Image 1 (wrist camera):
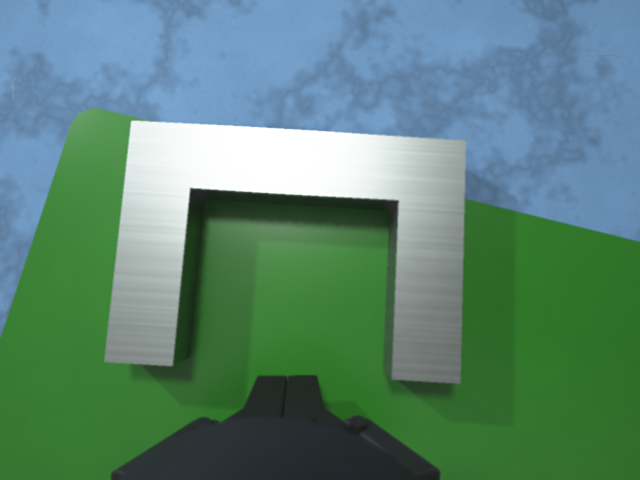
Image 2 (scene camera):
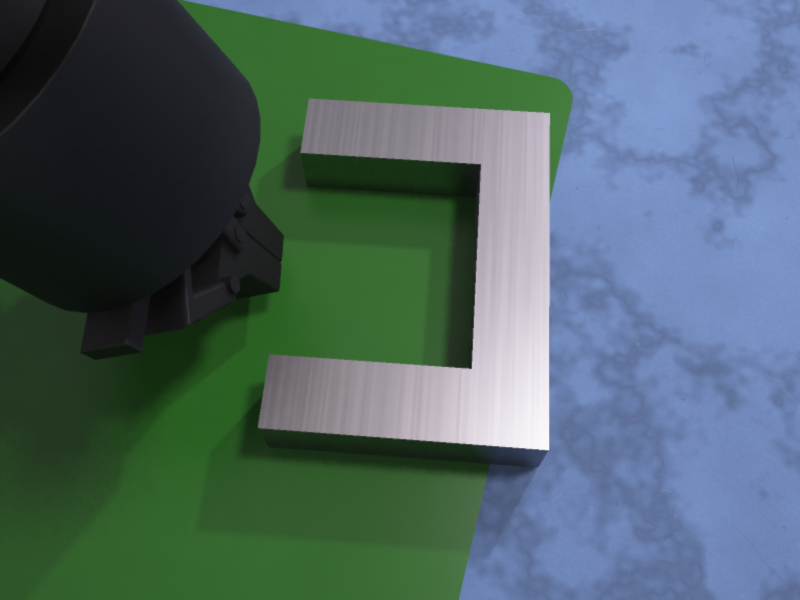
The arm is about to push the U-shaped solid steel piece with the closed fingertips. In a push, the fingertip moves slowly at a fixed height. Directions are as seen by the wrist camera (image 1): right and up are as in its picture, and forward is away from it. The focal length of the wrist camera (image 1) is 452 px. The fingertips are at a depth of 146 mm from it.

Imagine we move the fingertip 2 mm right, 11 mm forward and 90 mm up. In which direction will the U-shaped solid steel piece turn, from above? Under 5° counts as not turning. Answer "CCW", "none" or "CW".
none

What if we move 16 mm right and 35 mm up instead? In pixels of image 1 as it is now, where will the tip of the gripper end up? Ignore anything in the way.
(338, 297)

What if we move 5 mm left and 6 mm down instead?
(273, 423)
